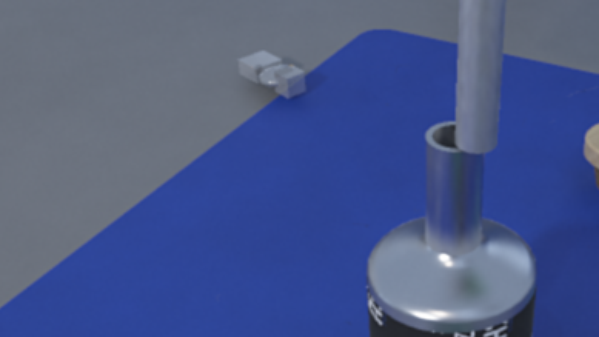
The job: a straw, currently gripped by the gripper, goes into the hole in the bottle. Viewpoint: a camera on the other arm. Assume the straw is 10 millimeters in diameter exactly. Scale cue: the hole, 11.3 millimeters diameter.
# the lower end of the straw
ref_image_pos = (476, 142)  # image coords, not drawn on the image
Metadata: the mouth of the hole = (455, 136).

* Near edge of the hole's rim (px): (455, 148)
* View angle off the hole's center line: 59 degrees
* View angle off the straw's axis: 58 degrees

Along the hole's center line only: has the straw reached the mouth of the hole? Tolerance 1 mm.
Yes
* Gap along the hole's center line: 0.6 mm
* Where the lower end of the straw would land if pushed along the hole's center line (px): (476, 144)

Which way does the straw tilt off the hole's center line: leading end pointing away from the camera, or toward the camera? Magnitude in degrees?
Away, 1 degree

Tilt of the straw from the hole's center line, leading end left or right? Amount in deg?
Left, 1 degree

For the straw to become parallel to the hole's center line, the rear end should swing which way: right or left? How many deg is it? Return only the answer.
Left, 1 degree

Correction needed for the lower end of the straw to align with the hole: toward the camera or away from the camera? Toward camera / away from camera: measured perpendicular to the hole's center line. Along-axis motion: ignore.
Away

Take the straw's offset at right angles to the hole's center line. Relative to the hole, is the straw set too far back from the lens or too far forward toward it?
Too far forward toward the lens, 3.4 mm.
